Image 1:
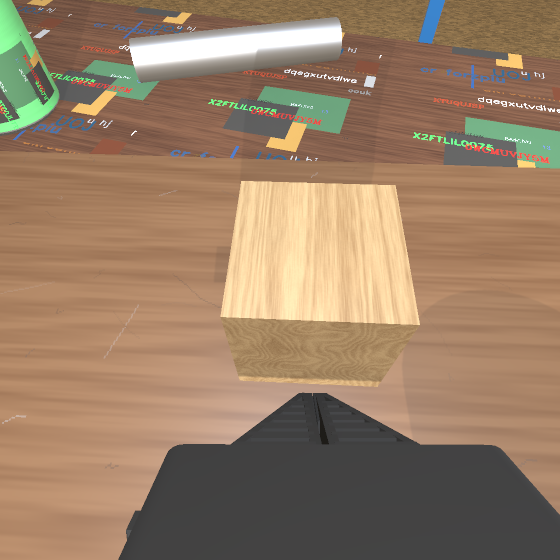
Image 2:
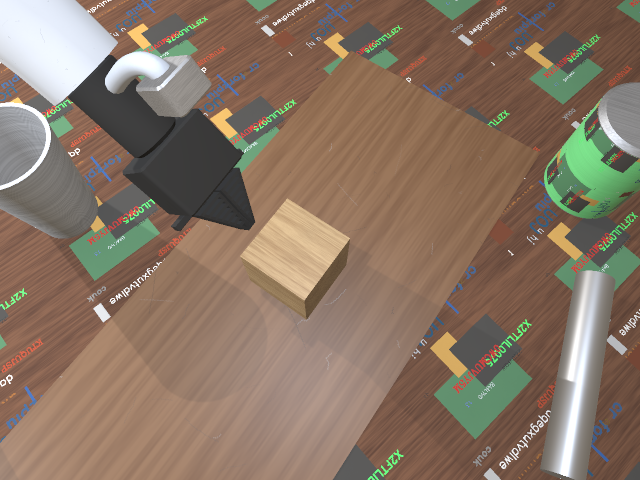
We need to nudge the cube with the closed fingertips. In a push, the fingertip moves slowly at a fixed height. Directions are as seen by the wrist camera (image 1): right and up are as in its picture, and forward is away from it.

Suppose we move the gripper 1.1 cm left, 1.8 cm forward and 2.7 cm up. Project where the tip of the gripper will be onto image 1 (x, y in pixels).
[279, 328]

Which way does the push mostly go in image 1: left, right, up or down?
up

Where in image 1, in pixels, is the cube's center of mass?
[312, 289]

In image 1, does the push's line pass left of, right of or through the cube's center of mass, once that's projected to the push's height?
Left of it

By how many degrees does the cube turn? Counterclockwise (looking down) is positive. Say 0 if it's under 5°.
-13

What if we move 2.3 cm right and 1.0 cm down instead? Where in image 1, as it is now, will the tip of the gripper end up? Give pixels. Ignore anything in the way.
[380, 444]

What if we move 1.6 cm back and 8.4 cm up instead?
[317, 154]
